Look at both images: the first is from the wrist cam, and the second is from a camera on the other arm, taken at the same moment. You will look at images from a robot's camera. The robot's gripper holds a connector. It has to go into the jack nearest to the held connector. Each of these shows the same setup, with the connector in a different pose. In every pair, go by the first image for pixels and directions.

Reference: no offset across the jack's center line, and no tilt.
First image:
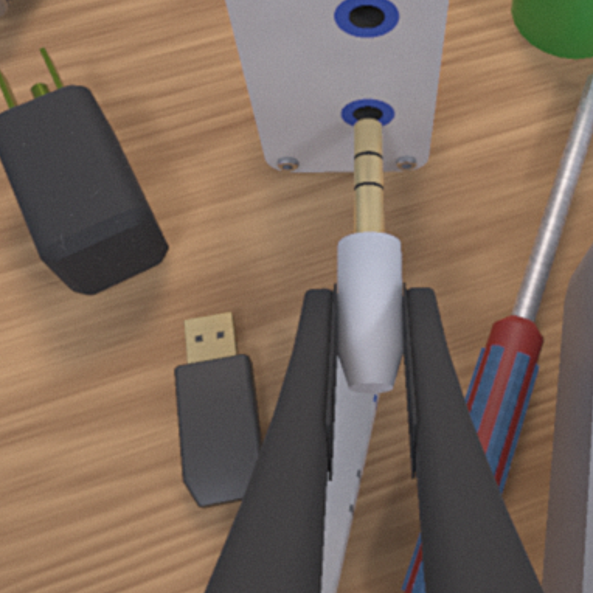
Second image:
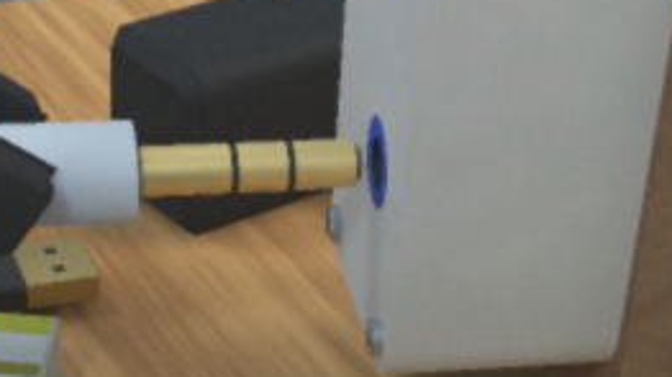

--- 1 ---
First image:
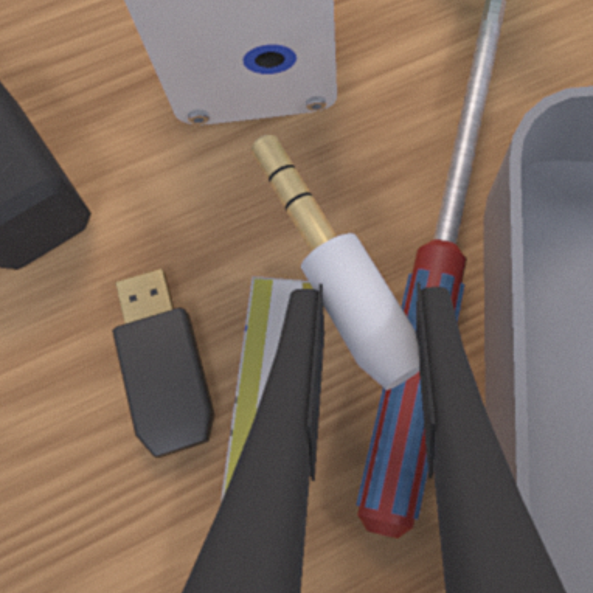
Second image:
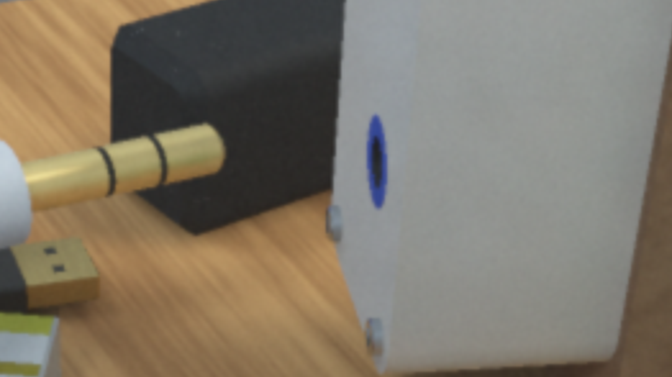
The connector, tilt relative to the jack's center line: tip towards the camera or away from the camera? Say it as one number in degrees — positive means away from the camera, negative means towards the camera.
3
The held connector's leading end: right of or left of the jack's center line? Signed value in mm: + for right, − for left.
-4
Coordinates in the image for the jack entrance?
(269, 59)
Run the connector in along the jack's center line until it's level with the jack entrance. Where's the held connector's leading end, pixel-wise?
(252, 59)

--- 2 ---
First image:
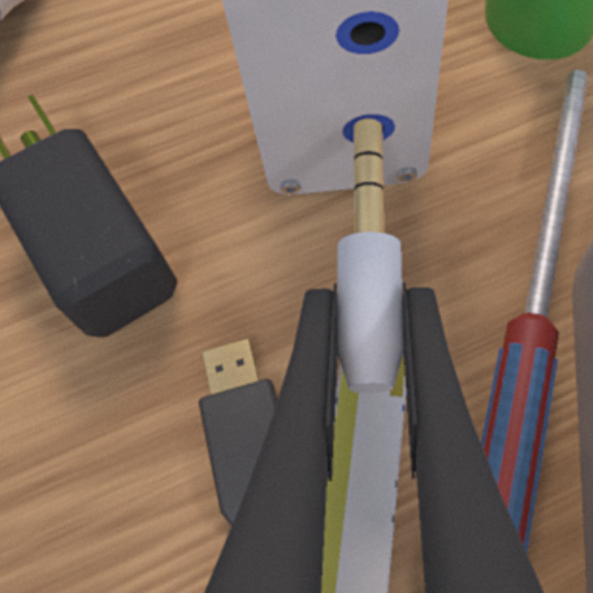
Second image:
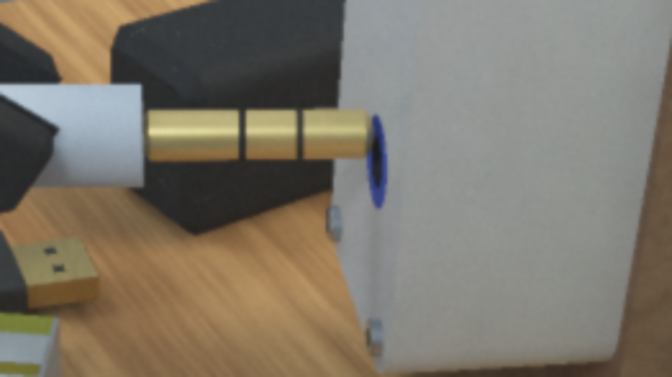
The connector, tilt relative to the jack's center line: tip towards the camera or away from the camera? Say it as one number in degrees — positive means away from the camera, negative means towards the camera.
-1
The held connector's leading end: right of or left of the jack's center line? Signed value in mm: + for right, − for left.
0
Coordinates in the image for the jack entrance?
(368, 129)
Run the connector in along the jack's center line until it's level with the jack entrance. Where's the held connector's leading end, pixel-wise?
(367, 119)

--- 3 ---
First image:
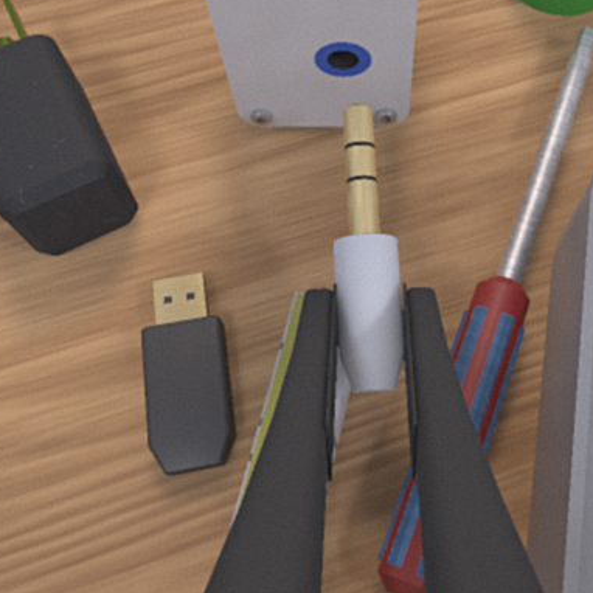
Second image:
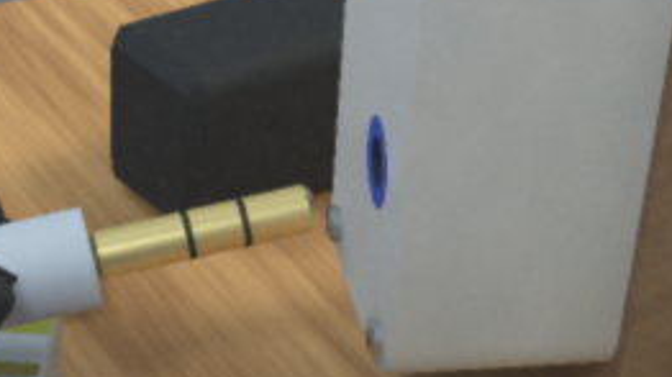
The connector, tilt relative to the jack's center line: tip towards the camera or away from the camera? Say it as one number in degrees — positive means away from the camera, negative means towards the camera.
-10
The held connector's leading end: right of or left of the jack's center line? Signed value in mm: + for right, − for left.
3
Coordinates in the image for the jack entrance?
(343, 60)
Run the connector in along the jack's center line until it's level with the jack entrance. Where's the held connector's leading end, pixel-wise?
(357, 72)

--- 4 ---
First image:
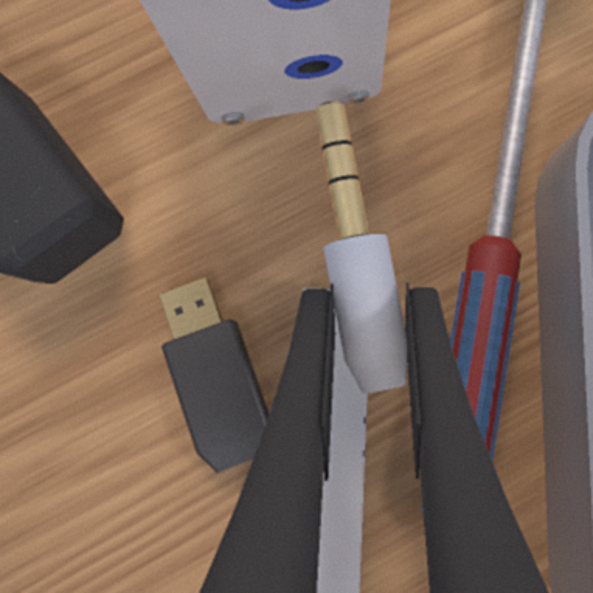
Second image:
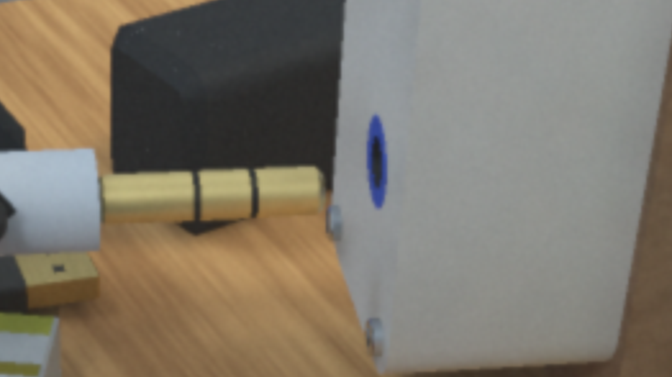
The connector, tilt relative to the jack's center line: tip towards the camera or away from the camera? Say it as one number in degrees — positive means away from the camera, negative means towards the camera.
0
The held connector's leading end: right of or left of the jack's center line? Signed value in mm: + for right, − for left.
2
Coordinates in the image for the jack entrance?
(313, 67)
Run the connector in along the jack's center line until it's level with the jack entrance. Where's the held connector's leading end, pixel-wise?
(322, 71)

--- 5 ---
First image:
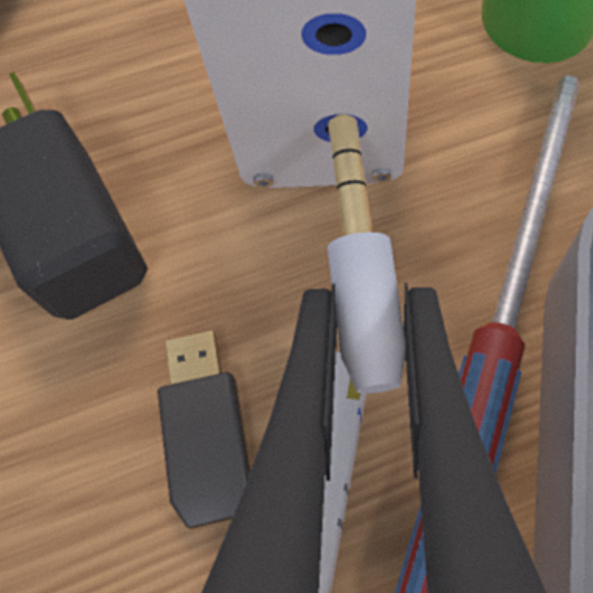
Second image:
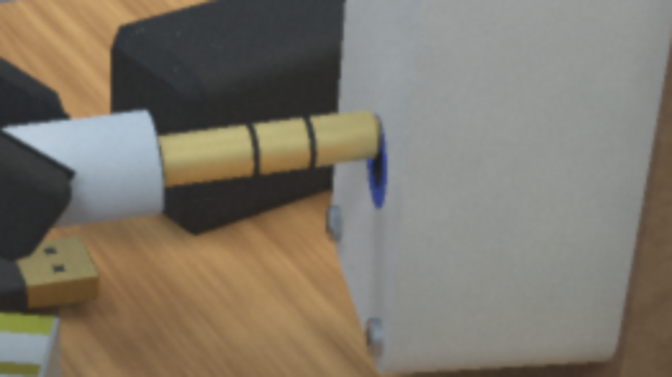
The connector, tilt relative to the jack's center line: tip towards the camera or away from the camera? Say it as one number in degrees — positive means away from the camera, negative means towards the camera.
-3
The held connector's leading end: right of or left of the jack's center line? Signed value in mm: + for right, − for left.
0
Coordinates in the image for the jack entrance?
(340, 128)
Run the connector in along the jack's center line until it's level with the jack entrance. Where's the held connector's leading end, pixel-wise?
(341, 118)
